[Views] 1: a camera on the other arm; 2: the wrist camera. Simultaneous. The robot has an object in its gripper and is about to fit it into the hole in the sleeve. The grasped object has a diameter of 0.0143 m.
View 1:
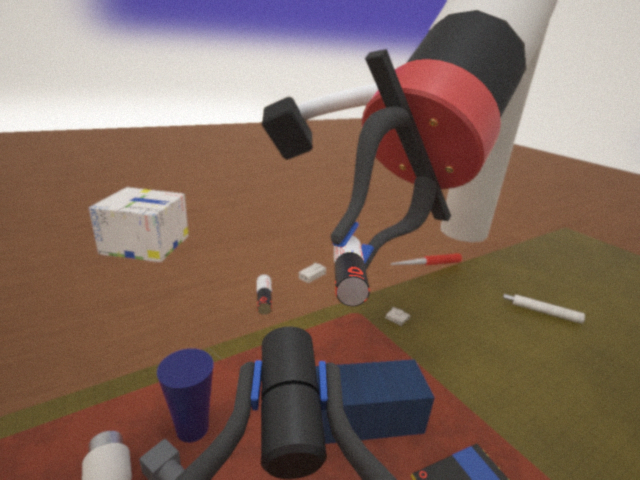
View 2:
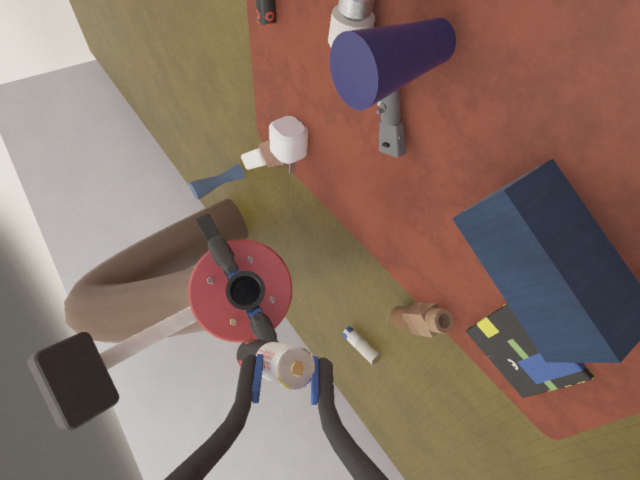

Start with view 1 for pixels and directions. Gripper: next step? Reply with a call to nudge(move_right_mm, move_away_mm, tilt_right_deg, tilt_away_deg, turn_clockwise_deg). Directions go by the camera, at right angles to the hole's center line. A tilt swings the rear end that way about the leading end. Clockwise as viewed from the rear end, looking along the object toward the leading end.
nudge(-29.1, 6.6, -6, -16, 0)
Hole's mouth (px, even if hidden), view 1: (287, 343)
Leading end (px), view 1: (352, 291)
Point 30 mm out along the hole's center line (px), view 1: (284, 290)
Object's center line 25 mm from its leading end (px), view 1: (349, 266)
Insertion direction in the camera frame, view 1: [0.11, 0.58, -0.80]
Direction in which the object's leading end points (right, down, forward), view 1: [-0.02, 0.35, -0.94]
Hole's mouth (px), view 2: (245, 290)
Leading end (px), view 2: (251, 354)
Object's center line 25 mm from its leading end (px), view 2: (271, 360)
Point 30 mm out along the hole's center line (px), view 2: (245, 286)
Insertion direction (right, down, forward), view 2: [-0.18, 0.18, 0.97]
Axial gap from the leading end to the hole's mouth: 16 mm
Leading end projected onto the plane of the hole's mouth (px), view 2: (251, 350)
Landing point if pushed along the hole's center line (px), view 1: (360, 320)
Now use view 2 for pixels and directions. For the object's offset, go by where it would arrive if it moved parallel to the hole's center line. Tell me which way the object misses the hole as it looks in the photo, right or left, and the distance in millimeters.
Right, 4 millimeters
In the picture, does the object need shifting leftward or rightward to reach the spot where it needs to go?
It needs shifting leftward.
